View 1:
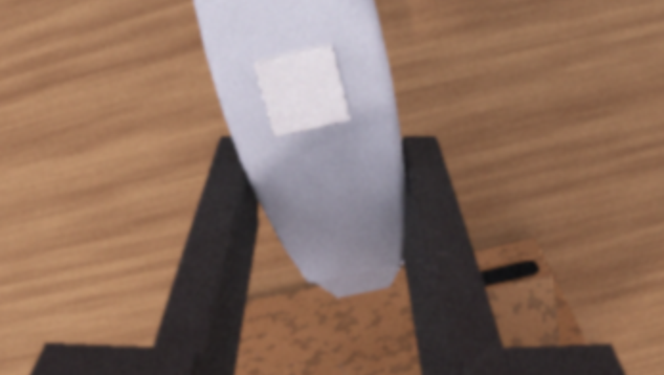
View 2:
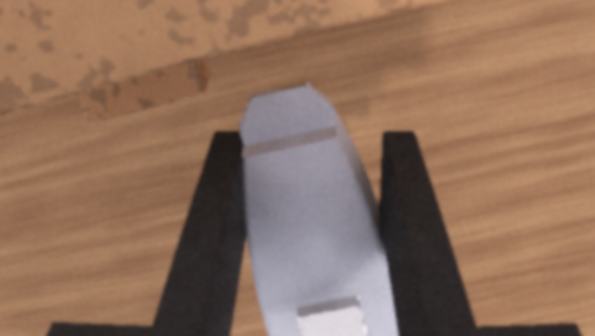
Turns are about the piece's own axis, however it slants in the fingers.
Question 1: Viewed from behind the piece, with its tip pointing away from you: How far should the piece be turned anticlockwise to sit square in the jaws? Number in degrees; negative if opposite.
0
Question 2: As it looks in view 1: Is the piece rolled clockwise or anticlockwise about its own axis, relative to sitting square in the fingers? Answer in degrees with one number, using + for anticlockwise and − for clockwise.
0
